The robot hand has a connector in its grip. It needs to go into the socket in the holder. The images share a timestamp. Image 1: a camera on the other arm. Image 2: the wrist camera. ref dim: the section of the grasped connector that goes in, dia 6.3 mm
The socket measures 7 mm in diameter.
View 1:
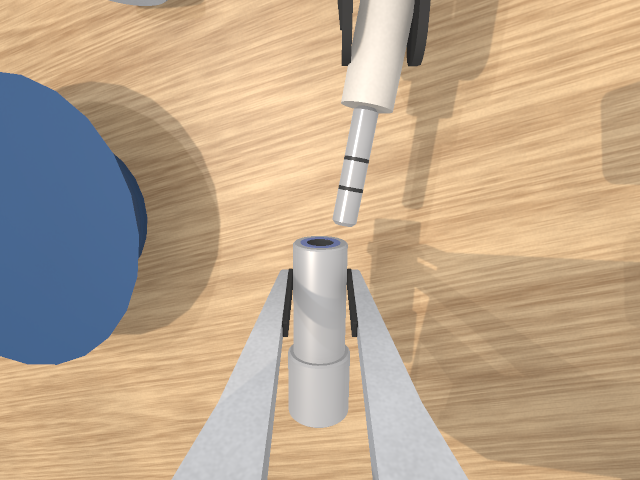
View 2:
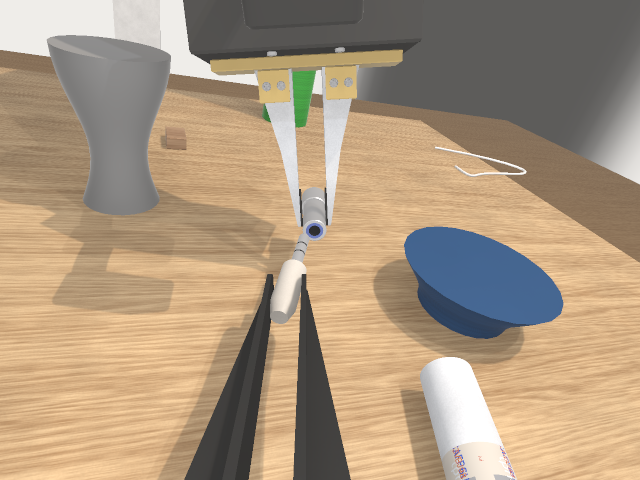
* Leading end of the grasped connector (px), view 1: (343,225)
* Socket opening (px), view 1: (320,242)
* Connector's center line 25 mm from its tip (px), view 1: (362,127)
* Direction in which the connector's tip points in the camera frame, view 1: [-0.18, 0.97, 0.15]
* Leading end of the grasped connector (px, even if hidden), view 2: (304,237)
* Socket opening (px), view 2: (314,230)
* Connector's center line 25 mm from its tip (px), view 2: (296,263)
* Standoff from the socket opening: 4 mm
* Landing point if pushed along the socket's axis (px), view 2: (304,233)
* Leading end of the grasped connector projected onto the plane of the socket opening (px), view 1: (343,240)
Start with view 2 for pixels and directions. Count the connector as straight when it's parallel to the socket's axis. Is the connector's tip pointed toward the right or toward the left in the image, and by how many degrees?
Toward the right, 9.6°
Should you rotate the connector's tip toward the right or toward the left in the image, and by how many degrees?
Toward the left, 9.6°
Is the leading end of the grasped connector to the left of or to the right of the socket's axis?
Left
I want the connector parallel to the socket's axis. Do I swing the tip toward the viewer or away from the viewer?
Away
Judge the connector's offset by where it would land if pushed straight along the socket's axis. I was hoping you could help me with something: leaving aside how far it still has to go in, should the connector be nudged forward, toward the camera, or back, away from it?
forward
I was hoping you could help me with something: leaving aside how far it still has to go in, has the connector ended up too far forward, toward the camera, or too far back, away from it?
back
